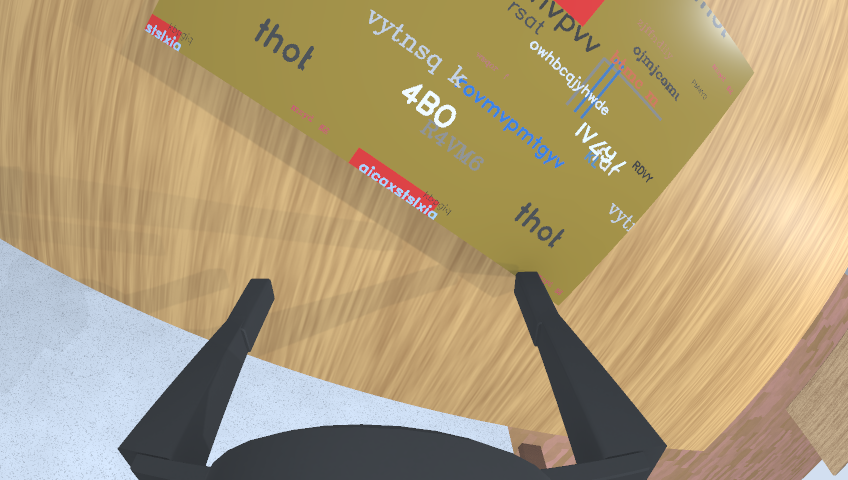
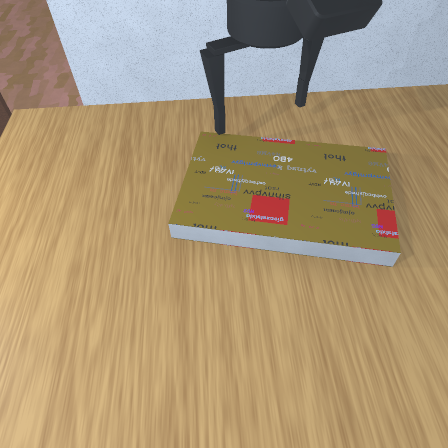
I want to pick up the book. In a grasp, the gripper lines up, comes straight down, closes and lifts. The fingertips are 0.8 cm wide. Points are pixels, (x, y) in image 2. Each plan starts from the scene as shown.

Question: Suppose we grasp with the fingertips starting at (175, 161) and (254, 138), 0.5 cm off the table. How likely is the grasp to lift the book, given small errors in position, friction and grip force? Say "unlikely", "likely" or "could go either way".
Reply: unlikely

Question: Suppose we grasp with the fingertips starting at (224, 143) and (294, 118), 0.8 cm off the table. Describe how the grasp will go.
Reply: A finger hits the book on the way in.
